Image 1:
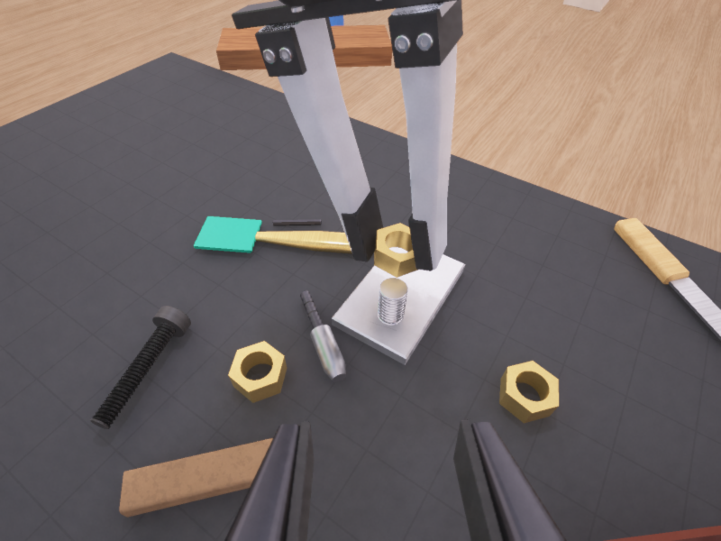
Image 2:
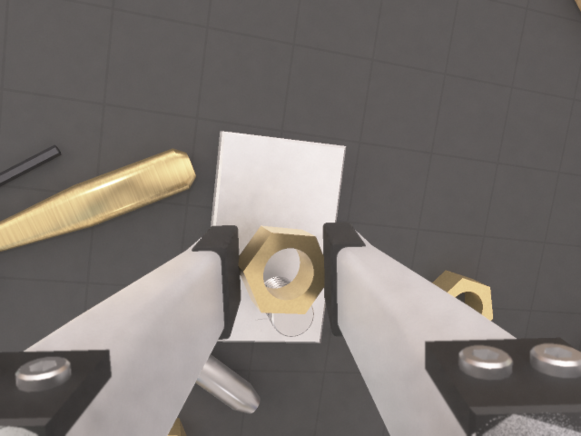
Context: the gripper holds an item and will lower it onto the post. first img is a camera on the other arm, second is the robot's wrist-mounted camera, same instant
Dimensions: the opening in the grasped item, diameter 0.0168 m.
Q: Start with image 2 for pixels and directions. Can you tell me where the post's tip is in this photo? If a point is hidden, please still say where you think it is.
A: [293, 316]
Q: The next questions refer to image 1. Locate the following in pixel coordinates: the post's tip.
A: [393, 287]
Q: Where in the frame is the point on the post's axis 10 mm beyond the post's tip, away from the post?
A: [395, 276]
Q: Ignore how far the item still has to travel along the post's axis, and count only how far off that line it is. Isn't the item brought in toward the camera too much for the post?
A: No
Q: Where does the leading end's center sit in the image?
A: [396, 258]
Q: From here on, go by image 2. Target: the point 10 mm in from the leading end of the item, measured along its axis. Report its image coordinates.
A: [285, 271]
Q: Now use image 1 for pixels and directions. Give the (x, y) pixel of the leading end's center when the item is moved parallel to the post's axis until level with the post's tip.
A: [396, 259]
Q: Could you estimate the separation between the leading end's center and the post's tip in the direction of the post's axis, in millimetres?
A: 1 mm
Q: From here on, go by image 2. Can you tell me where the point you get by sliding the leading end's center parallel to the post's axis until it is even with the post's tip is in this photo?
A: [275, 263]
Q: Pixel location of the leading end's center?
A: [276, 264]
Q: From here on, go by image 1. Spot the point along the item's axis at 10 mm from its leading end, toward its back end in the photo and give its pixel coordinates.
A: [399, 246]
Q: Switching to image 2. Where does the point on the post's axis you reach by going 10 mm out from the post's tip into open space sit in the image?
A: [301, 326]
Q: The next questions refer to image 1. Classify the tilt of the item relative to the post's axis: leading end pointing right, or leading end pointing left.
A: left
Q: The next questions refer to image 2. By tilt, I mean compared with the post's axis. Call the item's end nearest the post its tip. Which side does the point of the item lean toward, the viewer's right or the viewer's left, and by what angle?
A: The viewer's left, 3°
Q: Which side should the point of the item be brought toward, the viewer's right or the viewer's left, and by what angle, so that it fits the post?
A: The viewer's right, 3°
